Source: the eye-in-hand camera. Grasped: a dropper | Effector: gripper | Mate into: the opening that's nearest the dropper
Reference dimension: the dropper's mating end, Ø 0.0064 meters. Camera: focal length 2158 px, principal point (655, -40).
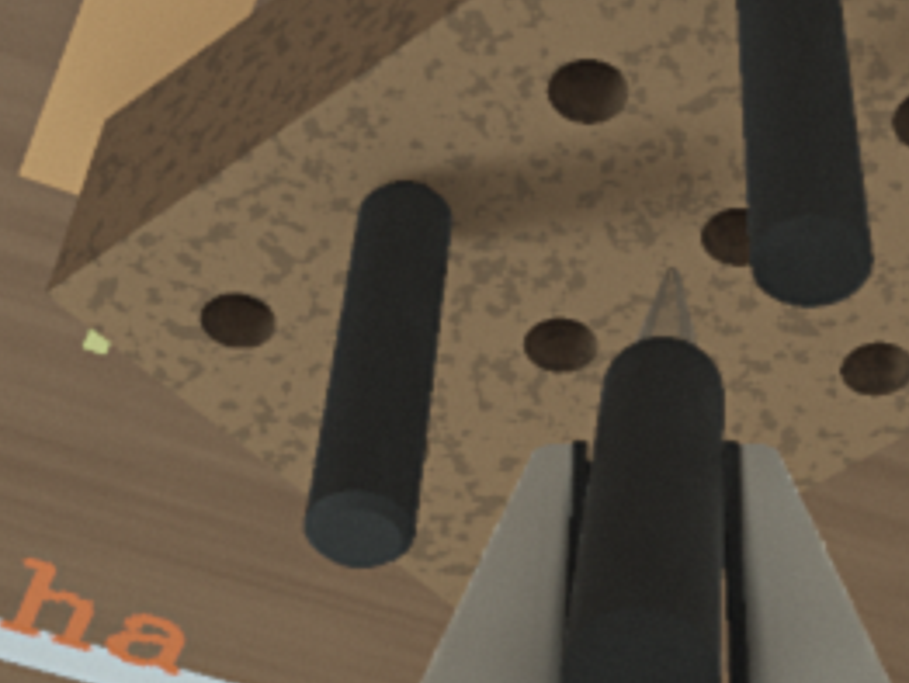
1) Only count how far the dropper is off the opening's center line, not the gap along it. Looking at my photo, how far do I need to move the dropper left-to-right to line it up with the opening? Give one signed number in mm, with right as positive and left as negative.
-7 mm

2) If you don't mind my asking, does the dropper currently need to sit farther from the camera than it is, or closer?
closer

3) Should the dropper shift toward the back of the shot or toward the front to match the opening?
Toward the front

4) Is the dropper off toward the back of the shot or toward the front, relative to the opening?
Toward the back

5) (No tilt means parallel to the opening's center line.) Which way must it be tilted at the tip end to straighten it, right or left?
left

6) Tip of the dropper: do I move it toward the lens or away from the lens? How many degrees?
Toward the lens, 21°
